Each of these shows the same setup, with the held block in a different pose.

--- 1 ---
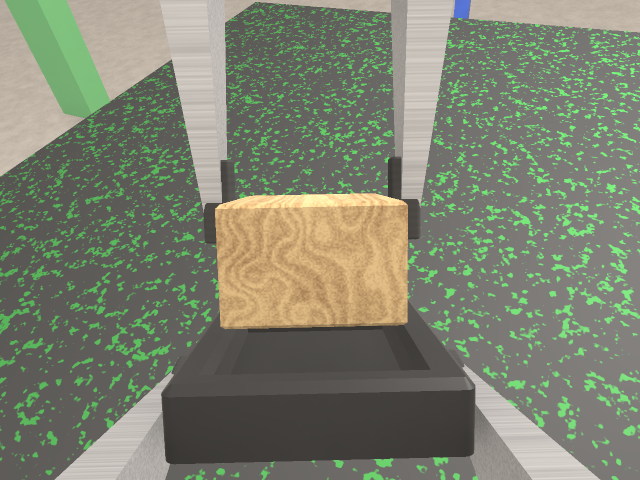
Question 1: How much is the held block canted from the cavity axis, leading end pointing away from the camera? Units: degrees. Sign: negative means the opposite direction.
0

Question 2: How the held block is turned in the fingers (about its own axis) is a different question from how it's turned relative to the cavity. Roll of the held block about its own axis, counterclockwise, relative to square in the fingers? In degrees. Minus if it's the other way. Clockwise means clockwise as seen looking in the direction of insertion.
0

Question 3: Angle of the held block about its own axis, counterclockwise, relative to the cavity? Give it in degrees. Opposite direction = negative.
0

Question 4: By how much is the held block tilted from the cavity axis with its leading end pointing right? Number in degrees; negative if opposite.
0

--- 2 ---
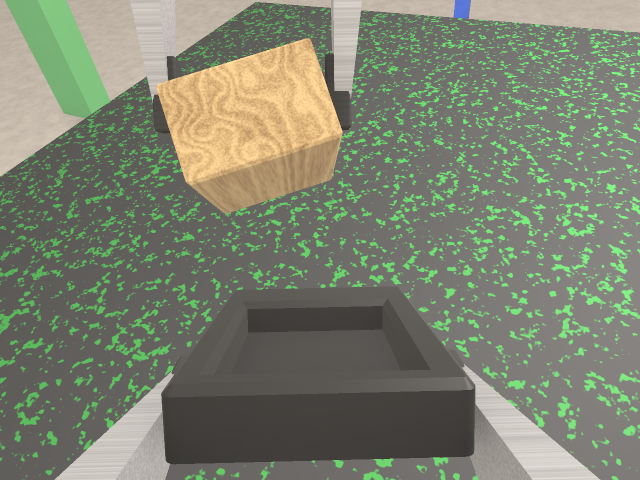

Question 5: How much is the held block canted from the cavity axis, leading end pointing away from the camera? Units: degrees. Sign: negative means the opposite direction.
-13

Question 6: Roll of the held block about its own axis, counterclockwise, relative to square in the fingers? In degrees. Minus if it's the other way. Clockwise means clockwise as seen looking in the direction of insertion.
1

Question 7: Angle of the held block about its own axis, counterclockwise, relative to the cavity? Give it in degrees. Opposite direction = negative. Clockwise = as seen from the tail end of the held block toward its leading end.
3

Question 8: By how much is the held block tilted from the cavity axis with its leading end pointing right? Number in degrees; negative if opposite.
17

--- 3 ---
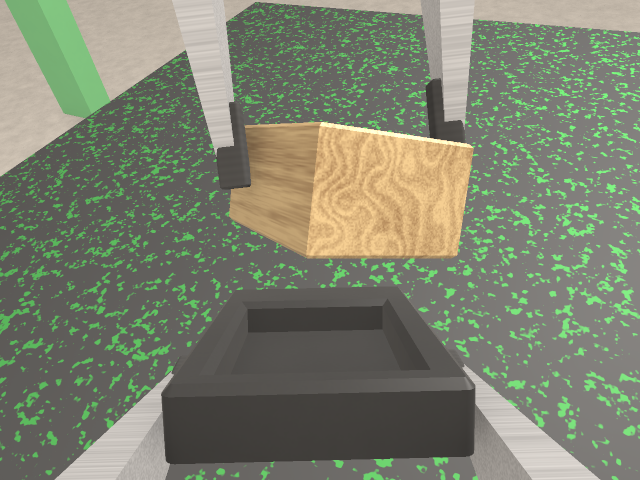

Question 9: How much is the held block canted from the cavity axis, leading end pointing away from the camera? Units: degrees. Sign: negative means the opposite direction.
2

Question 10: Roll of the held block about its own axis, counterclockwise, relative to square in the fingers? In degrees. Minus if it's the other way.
27

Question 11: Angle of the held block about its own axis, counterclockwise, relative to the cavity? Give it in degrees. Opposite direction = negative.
27

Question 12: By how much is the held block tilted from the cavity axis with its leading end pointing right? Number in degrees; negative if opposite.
-7

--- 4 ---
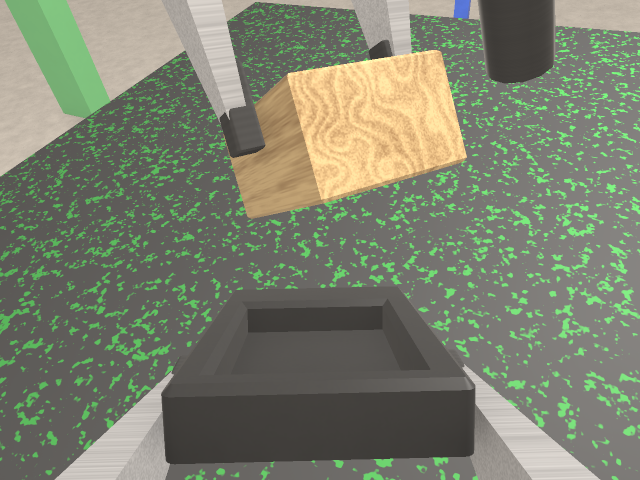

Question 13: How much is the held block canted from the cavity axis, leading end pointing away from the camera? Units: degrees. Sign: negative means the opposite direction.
-1

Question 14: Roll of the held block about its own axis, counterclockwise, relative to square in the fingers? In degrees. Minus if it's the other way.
0

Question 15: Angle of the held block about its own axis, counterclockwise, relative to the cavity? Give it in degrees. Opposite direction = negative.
26

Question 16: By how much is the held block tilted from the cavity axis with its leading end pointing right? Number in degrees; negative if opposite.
14

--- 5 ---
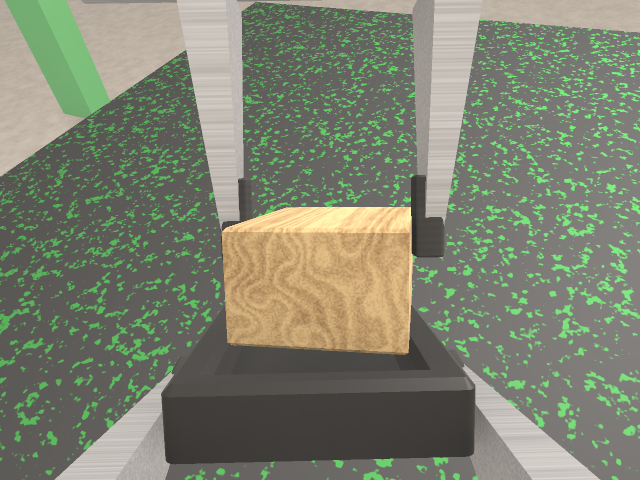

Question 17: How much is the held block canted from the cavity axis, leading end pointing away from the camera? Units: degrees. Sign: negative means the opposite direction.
1

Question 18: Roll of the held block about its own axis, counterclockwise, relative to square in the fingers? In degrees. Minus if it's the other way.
-12

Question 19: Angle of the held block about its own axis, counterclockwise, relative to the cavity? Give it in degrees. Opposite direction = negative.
-12

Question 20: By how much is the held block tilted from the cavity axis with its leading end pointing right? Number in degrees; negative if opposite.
0

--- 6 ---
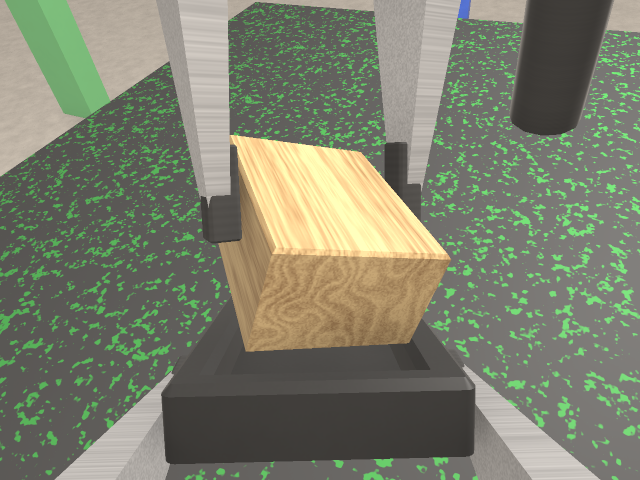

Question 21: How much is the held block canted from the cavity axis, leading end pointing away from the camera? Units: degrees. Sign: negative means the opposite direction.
25

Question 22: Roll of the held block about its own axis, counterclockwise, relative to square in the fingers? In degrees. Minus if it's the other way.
-6

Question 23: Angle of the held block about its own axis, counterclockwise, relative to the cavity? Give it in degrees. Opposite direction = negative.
21

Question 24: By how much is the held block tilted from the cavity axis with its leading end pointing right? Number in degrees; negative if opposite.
-16
